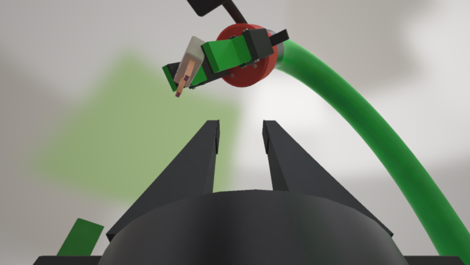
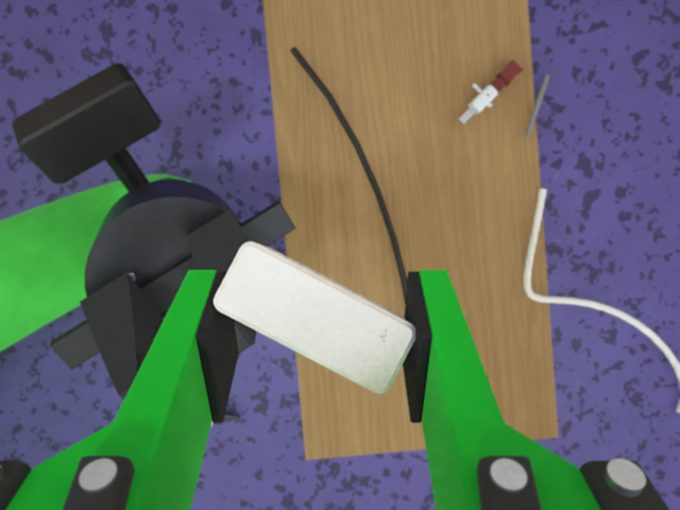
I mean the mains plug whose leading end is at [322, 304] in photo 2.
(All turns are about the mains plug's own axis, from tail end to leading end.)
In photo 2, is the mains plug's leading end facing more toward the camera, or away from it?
away
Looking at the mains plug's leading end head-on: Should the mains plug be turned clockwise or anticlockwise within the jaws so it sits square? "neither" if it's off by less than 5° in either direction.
clockwise
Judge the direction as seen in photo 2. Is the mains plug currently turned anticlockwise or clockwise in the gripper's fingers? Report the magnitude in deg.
clockwise, 27.4°
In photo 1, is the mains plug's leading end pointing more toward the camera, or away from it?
toward
